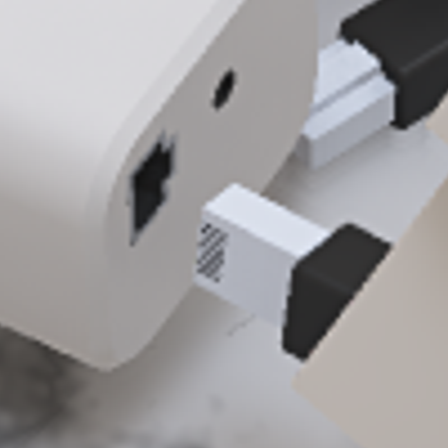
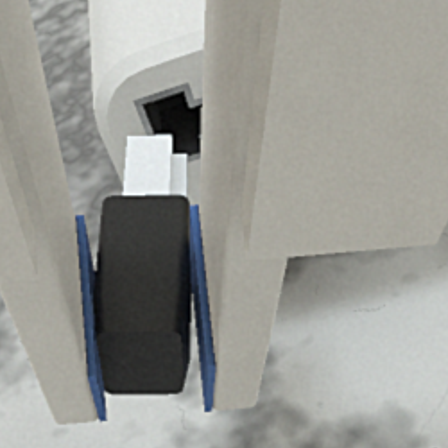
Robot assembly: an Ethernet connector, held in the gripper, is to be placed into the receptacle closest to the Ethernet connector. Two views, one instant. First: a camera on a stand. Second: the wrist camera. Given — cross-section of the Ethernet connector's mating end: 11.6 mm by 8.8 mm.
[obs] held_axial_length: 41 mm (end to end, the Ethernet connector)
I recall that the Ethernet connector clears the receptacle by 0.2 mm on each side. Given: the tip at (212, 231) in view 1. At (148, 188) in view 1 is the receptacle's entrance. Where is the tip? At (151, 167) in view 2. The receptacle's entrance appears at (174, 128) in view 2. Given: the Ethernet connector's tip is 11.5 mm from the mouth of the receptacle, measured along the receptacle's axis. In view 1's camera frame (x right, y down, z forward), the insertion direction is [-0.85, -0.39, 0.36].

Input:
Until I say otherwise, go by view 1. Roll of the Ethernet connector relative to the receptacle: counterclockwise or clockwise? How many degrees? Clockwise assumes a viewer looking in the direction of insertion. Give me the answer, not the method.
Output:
clockwise, 15.2°
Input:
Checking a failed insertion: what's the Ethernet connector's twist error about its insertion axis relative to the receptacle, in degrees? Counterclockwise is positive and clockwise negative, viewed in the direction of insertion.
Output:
-15.2°
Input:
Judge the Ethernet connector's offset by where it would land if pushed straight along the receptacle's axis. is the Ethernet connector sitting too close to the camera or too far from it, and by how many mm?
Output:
too close to the camera, 4 mm
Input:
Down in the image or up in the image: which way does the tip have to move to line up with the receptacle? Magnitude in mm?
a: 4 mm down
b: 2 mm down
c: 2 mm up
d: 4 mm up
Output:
c
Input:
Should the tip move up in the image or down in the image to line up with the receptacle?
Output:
up
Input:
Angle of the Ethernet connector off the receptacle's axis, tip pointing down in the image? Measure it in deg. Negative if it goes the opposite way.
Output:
-3.3
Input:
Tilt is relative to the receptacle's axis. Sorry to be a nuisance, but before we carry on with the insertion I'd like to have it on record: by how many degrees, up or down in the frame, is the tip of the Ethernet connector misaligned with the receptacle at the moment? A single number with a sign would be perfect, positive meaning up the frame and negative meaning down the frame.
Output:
+3.3°
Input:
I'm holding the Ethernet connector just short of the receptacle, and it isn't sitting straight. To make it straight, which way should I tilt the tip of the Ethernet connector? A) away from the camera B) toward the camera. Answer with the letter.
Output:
B
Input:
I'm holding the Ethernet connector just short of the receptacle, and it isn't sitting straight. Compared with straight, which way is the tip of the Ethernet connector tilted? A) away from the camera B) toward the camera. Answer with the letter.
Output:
A
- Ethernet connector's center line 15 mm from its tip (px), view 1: (313, 285)
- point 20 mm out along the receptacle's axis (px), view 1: (289, 251)
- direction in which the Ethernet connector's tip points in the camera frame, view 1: [-0.79, -0.43, 0.43]
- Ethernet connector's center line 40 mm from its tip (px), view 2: (141, 357)
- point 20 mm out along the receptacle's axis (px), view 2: (184, 208)
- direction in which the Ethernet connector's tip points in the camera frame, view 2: [0.02, -0.81, 0.58]
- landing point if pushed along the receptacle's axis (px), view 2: (147, 122)
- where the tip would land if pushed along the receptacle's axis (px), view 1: (132, 195)
